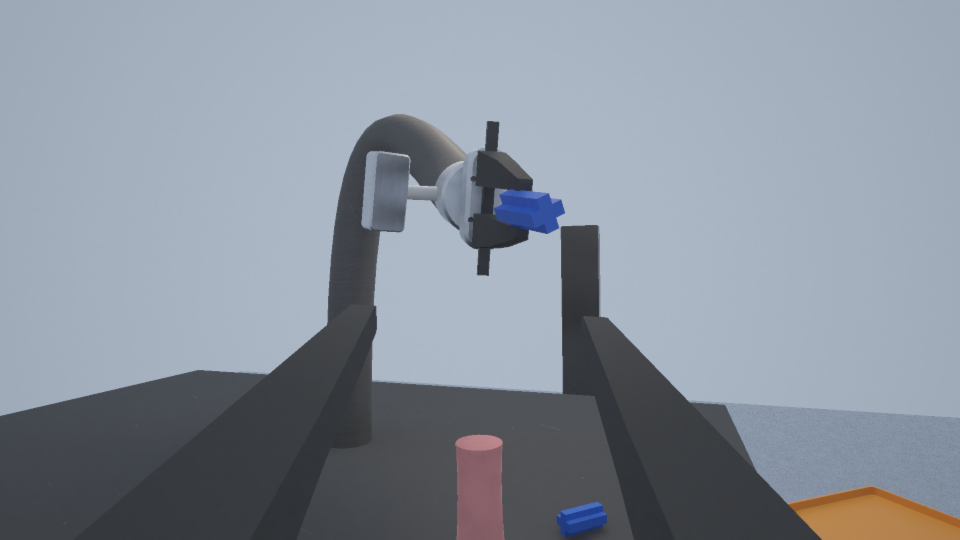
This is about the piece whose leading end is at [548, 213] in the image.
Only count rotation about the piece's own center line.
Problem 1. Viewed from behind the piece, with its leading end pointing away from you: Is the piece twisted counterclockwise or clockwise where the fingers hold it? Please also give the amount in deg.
Clockwise, 25°
